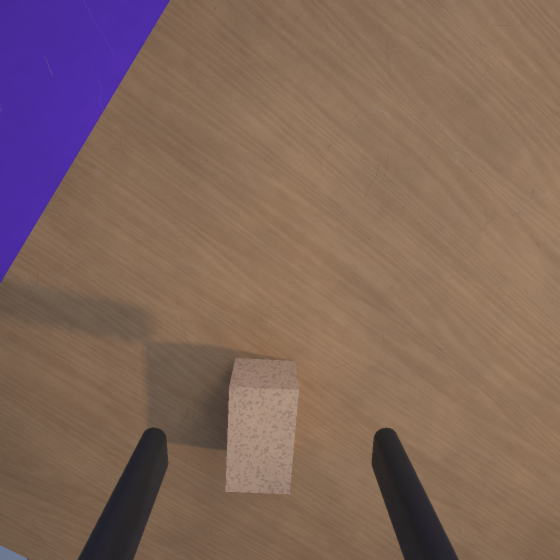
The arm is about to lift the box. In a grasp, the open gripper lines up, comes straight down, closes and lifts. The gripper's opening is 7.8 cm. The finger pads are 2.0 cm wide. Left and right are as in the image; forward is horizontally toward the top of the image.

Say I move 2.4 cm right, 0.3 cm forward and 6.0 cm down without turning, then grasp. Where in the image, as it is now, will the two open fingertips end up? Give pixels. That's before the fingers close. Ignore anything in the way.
[243, 367] and [388, 367]

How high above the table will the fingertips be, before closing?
0.9 cm

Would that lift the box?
No.
